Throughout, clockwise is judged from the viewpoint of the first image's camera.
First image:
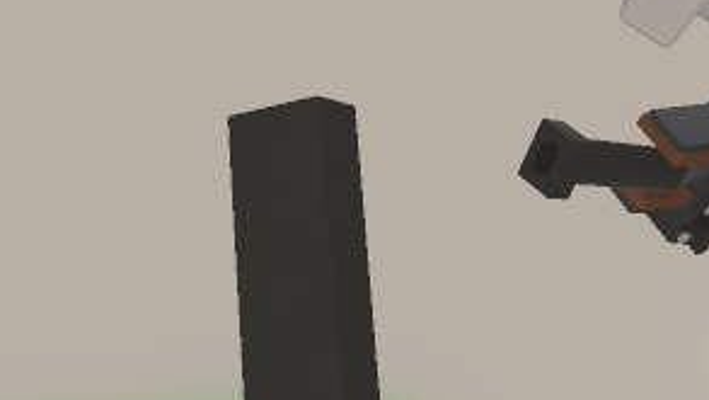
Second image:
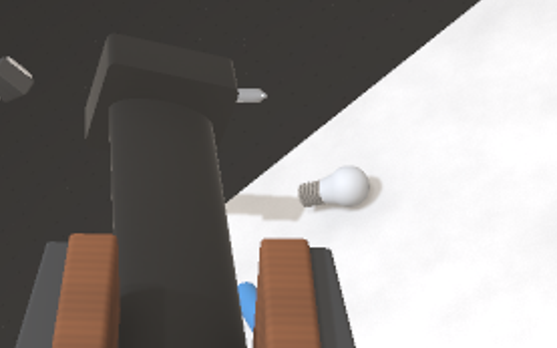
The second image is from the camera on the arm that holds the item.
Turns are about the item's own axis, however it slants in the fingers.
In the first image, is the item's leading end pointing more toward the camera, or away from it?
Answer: toward

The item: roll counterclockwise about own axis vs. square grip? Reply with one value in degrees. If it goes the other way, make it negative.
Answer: 16

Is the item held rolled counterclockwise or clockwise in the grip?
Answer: counterclockwise
